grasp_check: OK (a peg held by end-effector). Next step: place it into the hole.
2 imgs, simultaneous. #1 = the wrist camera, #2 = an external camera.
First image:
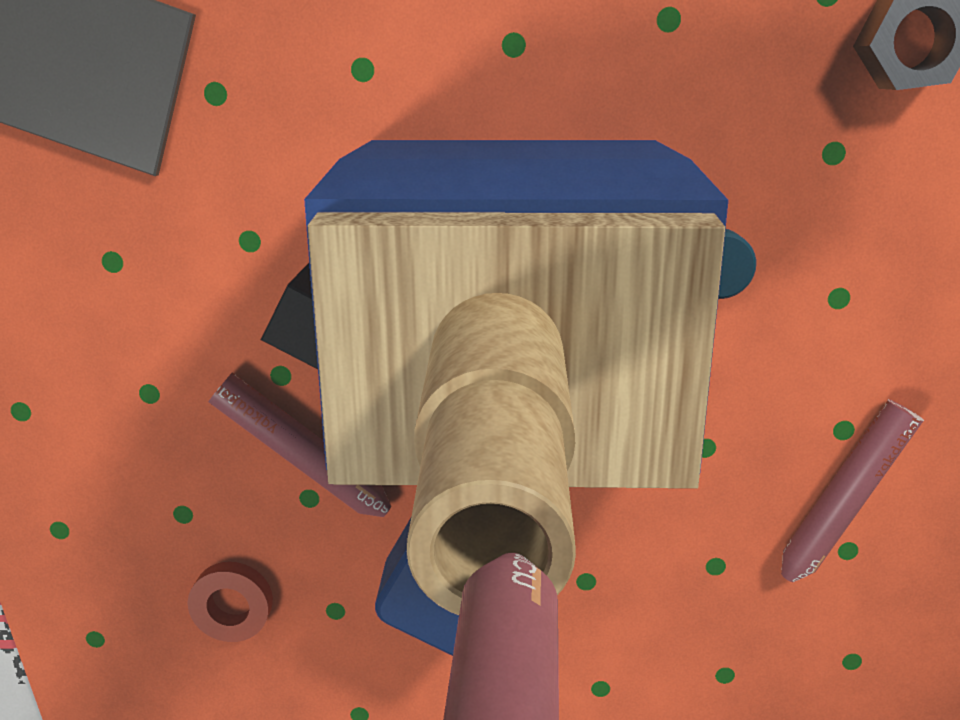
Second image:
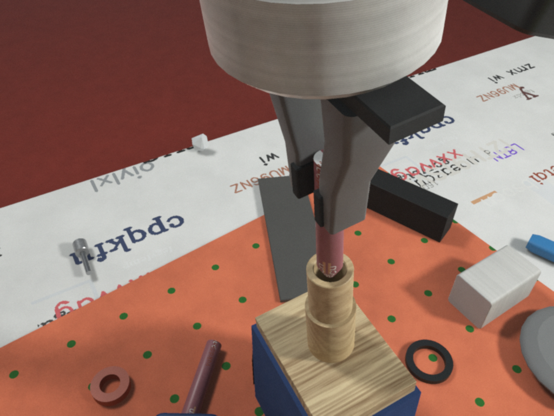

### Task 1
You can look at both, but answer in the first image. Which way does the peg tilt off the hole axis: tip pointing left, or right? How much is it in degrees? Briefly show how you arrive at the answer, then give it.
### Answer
Tip at [512, 567]
20 mm back along its center line: [505, 666]
If it were straight, that would be at [512, 671]
The difference has a component of 7.7 px left
At about 8.64 px/mm, that's 7.7 / 8.64 = 0.9 mm
Its tail end leans asin(0.9 / 20) = 3° that way, so its tip points right
Answer: 3° right
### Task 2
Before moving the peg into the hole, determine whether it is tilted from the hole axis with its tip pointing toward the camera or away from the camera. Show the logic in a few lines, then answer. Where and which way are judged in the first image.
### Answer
If it were straight, the peg would be seen about 36° from end-on
It's seen about 34° from end-on
Its tail end leans 36 - 34 = 2° toward the camera, so its tip points away from the camera
Answer: Away
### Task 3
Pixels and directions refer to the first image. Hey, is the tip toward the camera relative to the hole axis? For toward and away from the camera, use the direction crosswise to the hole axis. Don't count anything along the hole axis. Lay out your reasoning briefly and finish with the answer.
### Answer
The first image: tip at [512, 567], hole at [490, 554]
The second image: tip at [329, 273], hole at [330, 268]
Let g be the gap along the axis, d the offset away from the first image's camera, and s the offset to the right in the first image
s ≈ 2.9 mm
In the first image it looks 1.6 mm out along the axis: 0.58 g + 0.82 d - 0.02 s = 1.6
In the second image it looks -2.6 mm out along the axis: 0.61 g - 0.41 d - 0.68 s = -2.6
Solving: g = 0.2 mm, d = 1.9 mm
Answer: No
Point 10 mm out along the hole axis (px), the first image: [489, 601]
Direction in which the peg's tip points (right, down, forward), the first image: [0.08, -0.36, 0.93]
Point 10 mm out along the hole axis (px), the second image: [329, 255]
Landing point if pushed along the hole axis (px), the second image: [329, 274]
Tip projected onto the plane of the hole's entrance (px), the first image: [512, 566]
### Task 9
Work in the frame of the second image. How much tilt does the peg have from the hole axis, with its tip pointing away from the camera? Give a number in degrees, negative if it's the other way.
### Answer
-3
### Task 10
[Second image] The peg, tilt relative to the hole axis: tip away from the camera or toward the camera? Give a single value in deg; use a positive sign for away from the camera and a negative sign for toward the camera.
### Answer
-3
